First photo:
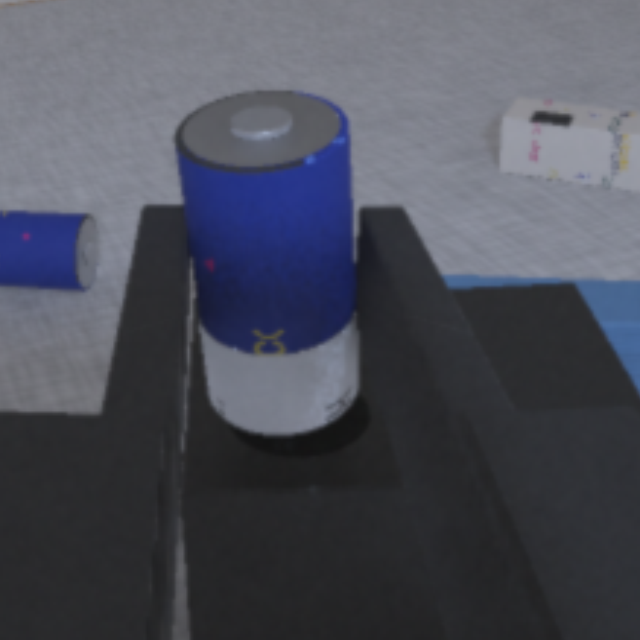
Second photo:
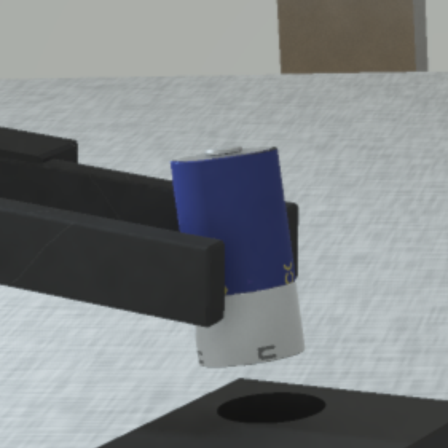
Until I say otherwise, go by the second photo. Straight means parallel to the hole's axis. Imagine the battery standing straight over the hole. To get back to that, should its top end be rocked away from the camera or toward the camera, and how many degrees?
Toward the camera, 7 degrees.
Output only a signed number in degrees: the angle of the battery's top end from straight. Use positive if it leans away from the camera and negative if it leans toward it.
7
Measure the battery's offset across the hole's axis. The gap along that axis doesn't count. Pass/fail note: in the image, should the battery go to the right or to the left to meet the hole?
To the right
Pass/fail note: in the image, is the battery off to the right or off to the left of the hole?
Off to the left
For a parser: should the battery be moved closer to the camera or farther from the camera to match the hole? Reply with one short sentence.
It should be moved closer to the camera.
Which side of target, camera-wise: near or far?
Far.
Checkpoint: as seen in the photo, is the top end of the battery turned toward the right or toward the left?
left
